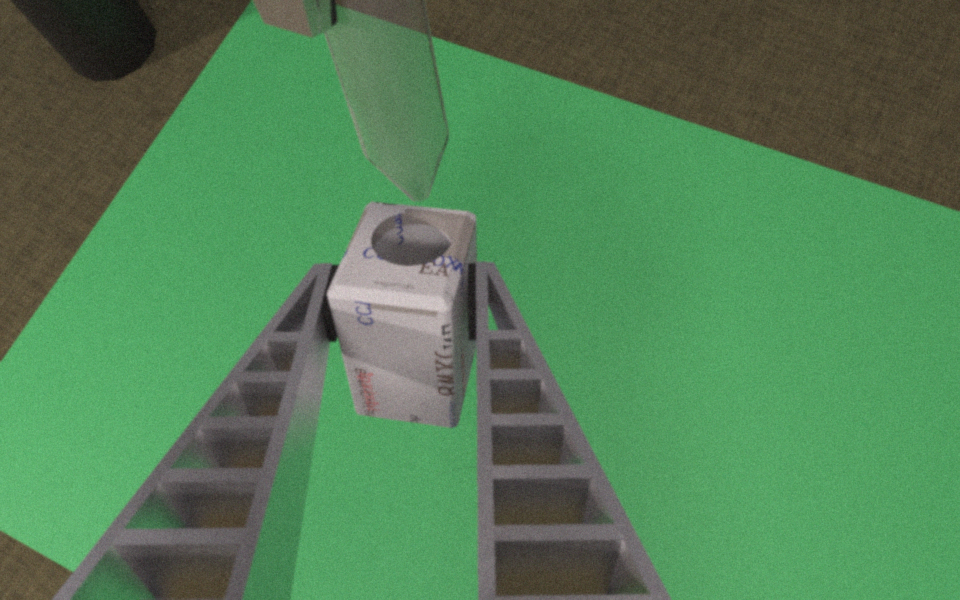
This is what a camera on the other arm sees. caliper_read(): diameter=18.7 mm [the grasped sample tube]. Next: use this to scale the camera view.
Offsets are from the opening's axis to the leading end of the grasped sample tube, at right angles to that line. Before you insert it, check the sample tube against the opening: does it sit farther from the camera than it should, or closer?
Farther

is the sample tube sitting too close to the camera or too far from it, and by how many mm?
too far from the camera, 3.0 mm

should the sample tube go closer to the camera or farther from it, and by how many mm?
closer to the camera, 3.0 mm

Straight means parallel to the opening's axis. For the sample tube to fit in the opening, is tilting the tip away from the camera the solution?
No

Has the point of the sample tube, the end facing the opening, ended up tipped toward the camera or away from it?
Away from it

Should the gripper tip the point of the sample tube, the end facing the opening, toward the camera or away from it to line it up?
Toward the camera

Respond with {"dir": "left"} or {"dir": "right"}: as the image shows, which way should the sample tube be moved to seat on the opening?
{"dir": "left"}

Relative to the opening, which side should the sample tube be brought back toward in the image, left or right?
Left

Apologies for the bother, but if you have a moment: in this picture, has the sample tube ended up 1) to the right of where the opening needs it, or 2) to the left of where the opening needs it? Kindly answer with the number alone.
1

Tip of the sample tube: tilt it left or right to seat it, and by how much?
Left by 7°

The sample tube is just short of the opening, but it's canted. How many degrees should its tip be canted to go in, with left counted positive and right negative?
+7°

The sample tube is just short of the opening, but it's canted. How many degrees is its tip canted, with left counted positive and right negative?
-7°
